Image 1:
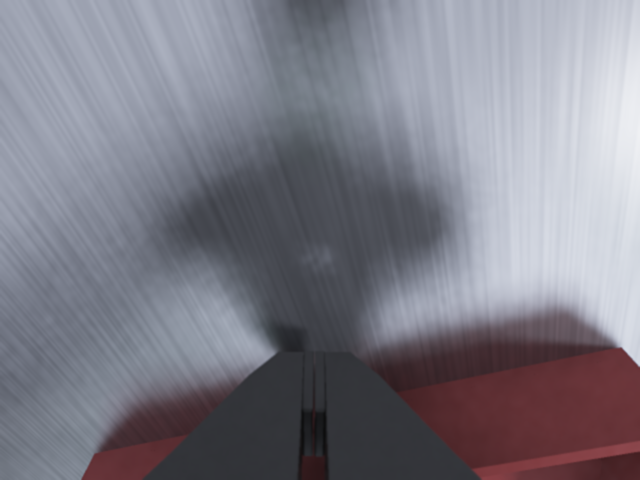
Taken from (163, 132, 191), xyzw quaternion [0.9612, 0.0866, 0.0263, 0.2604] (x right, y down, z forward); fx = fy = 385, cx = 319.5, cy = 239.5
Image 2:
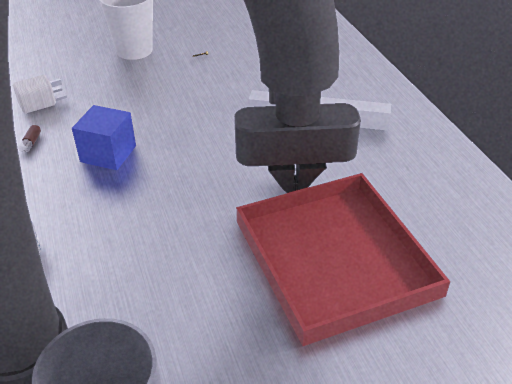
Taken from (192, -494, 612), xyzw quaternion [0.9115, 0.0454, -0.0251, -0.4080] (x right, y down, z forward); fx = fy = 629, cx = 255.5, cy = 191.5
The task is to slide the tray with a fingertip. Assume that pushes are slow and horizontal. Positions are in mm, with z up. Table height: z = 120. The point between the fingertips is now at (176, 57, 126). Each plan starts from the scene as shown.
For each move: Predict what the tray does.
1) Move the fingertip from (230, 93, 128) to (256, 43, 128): It slides, and turns clockwise by about 15° (seen from above).
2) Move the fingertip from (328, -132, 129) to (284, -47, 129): It slides, and turns counterclockwise by about 15° (seen from above).
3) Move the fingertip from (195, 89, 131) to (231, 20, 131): It slides, and turns clockwise by about 15° (seen from above).
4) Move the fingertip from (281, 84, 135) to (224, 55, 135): It slides, and turns counterclockwise by about 15° (seen from above).
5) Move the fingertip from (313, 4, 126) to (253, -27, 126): It slides along with almost no turn.
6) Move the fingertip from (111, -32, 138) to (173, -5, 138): It slides, and turns clockwise by about 20° (seen from above).
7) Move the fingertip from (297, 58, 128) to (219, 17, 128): It slides, and turns counterclockwise by about 25° (seen from above).
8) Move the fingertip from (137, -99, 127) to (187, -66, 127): It slides along with almost no turn.
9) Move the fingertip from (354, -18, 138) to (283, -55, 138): It slides, and turns clockwise by about 15° (seen from above).
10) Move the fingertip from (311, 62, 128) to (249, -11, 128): It slides along with almost no turn.
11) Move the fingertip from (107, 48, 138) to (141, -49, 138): It slides, and turns counterclockwise by about 25° (seen from above).
